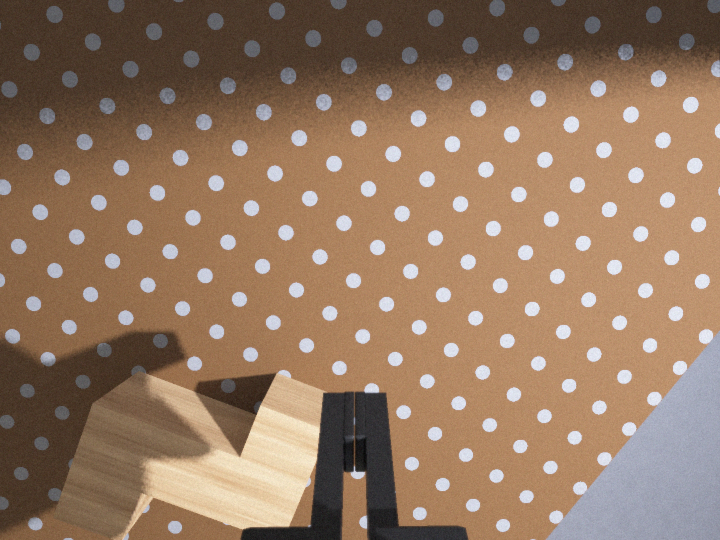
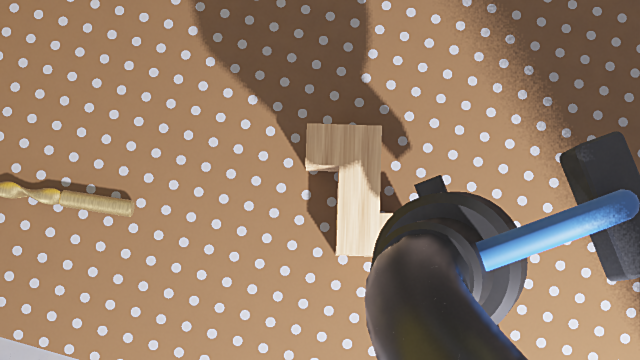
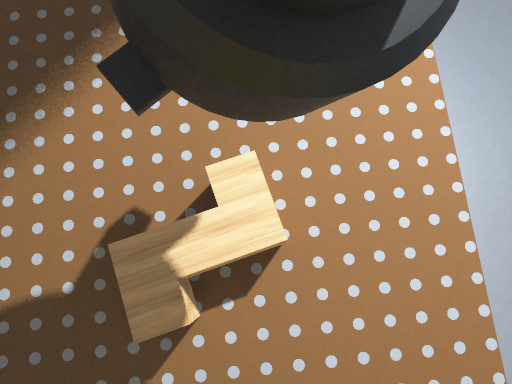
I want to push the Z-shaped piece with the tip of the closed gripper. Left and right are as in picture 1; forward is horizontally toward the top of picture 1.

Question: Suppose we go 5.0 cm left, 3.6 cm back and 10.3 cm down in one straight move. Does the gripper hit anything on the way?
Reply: Yes
